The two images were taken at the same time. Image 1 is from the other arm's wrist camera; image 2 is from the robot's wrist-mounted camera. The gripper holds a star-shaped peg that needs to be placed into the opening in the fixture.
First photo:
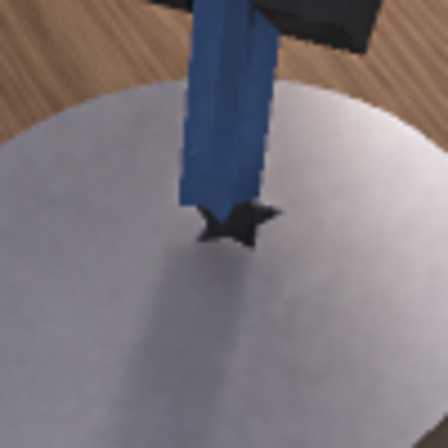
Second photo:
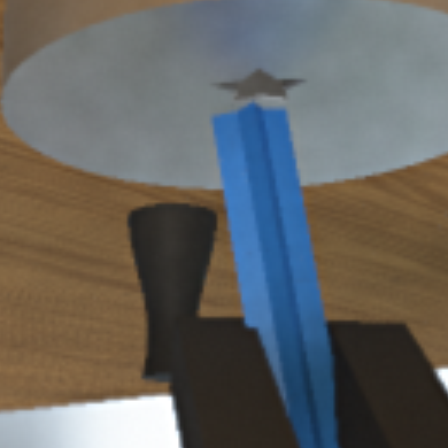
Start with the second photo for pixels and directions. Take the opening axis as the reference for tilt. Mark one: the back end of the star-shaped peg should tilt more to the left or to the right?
left

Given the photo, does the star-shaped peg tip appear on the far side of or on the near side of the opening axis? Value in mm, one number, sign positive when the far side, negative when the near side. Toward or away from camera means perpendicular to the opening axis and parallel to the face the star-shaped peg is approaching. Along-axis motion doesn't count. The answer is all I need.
0.1

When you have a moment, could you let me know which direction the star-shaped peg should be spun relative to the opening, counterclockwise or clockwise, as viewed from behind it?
Counterclockwise

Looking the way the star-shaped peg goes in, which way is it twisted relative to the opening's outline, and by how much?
Clockwise, 12°
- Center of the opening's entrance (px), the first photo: (233, 216)
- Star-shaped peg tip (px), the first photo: (216, 192)
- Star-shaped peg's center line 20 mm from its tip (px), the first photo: (226, 101)
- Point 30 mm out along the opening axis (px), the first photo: (219, 74)
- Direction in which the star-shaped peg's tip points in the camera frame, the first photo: [-0.15, 0.71, 0.68]
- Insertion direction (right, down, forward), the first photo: [-0.01, 0.74, 0.67]
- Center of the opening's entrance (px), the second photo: (259, 88)
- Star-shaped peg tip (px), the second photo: (246, 117)
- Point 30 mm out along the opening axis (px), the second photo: (262, 254)
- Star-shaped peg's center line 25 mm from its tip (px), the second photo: (270, 254)
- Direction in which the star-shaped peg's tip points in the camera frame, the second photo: [-0.11, -0.96, 0.25]
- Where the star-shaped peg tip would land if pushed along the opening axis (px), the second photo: (246, 89)
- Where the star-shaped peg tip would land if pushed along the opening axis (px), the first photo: (219, 215)

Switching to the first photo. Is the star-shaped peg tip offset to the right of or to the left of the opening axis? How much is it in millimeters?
Left, 2.2 mm
